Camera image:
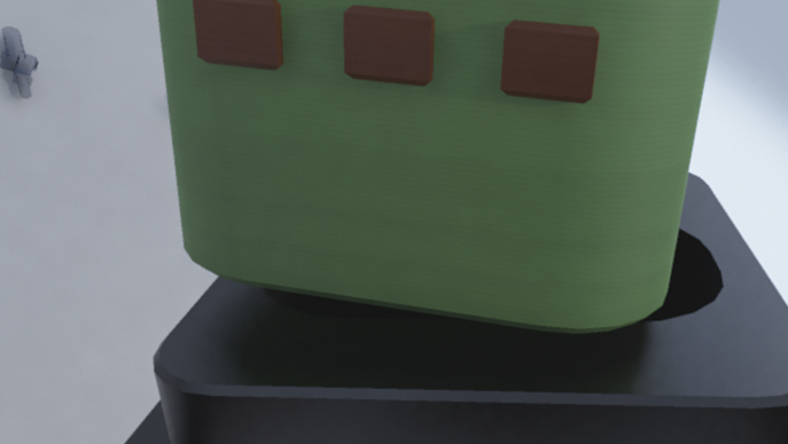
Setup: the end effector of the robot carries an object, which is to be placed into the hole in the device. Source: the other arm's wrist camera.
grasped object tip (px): [429, 255]
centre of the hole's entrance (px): [491, 257]
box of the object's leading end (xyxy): [202, 200, 654, 332]
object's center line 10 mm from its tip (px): [433, 128]
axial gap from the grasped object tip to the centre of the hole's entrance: 3 mm
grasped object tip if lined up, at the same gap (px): [491, 230]
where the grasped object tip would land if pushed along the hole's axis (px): [430, 284]
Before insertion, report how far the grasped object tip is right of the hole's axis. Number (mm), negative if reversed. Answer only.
-5
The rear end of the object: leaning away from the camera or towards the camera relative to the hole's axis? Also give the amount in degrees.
1° away
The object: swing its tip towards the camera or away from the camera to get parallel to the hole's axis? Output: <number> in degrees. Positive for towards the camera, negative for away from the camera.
-1
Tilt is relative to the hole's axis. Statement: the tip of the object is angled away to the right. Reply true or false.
false
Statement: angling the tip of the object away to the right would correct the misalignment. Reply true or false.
true
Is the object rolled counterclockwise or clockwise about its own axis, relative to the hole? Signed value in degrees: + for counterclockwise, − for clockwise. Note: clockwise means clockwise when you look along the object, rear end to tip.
-9
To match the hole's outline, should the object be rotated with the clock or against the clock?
against
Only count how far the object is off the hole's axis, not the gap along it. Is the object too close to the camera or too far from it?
Too close
